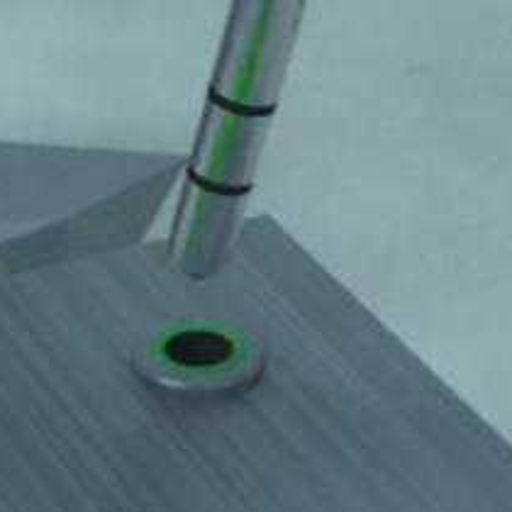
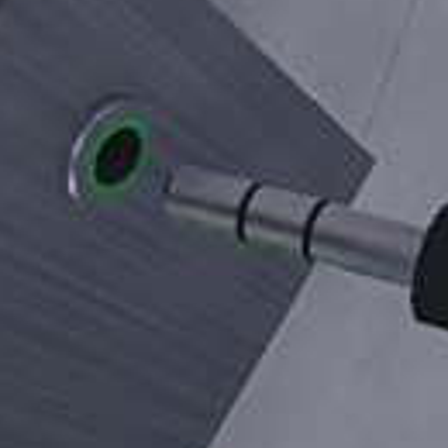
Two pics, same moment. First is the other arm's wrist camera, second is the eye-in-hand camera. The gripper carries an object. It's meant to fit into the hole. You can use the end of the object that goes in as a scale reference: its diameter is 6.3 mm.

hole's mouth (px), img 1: [198, 348]
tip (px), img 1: [194, 266]
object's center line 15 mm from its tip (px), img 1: [236, 115]
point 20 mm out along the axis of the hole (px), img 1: [206, 153]
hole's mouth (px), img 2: [117, 156]
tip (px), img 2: [174, 191]
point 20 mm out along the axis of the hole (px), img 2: [261, 231]
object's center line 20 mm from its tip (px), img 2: [346, 238]
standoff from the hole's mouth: 8.7 mm
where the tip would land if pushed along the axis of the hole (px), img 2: [113, 159]
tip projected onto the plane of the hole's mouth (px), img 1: [191, 348]
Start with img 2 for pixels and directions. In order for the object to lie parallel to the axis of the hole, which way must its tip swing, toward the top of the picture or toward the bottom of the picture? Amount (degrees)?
11 degrees up
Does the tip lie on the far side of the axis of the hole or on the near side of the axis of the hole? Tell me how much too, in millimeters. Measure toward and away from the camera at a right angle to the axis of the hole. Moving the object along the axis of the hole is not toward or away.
0.5 mm to the near side
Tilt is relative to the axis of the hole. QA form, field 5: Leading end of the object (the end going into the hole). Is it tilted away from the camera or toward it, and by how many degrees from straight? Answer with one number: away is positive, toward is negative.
-6°
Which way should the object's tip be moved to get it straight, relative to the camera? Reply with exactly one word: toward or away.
away
